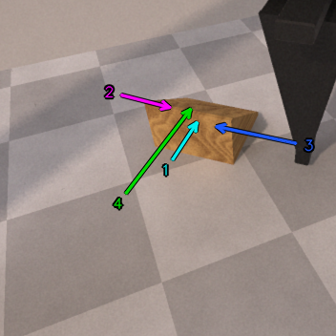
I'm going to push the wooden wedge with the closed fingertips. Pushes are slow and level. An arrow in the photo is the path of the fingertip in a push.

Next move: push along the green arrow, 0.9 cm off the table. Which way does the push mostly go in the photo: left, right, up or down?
up

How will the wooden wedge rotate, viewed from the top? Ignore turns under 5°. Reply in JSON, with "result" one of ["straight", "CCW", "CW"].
{"result": "CW"}
